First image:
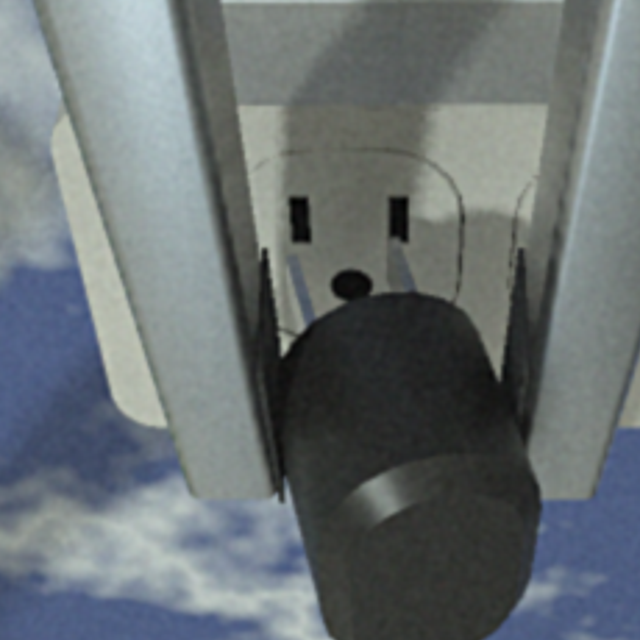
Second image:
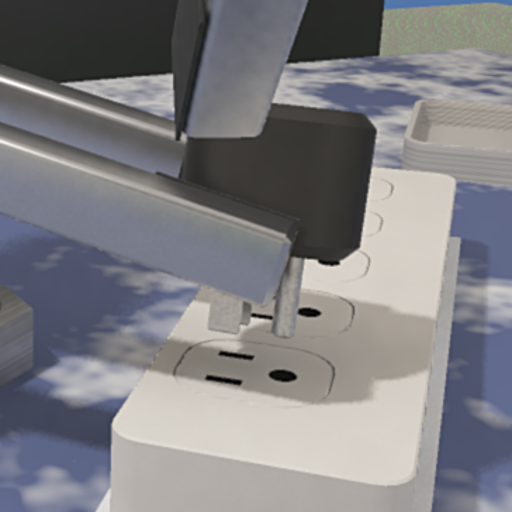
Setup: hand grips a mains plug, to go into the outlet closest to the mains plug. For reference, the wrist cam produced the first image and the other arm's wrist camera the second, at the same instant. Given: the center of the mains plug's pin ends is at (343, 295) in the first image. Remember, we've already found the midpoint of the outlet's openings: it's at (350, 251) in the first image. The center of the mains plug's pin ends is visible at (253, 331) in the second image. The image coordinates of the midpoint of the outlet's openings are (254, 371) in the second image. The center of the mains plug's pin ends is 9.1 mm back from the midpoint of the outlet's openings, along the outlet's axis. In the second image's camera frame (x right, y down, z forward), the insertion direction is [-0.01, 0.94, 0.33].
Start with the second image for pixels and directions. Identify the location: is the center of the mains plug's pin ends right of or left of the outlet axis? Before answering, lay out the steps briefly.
Leading end at (253, 331), outlet at (254, 371)
Gap along the axis ≈ 9.1 mm
Pushed straight in, it lands at (250, 372)
Its miss has a component of 3.7 px left
Scale that way ≈ 4.89 px/mm
Offset = 3.7 / 4.89 = 0.8 mm
Answer: Left
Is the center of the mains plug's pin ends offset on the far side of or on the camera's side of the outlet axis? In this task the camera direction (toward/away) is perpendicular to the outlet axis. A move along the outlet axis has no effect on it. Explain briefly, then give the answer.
The second image: leading end at (253, 331), outlet at (254, 371)
The first image: leading end at (343, 295), outlet at (350, 251)
Let g be the gap along the axis, d the offset away from the second image's camera, and s the offset to the right in the second image
s ≈ -0.8 mm
In the second image it looks 8.0 mm out along the axis: 0.91 g + 0.42 d = 8.0
In the first image it looks -0.8 mm across the axis (right is positive): 0.98 d + 0.21 s = -0.8
Solving: g = 9.1 mm, d = -0.6 mm
Answer: Camera's side
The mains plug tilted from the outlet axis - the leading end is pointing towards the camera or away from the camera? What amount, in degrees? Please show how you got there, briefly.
If it were straight, the mains plug would be seen about 67° from end-on
It's seen about 80° from end-on
Its back end leans 80 - 67 = 13° away from the camera, so its leading end points towards the camera
Answer: 13° towards
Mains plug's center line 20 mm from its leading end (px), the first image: (379, 409)
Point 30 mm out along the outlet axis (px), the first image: (345, 419)
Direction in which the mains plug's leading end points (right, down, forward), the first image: [-0.24, -0.81, 0.53]
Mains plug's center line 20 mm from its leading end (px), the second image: (266, 235)
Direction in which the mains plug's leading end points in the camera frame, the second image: [-0.11, 0.99, 0.12]
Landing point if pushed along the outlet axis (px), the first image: (344, 247)
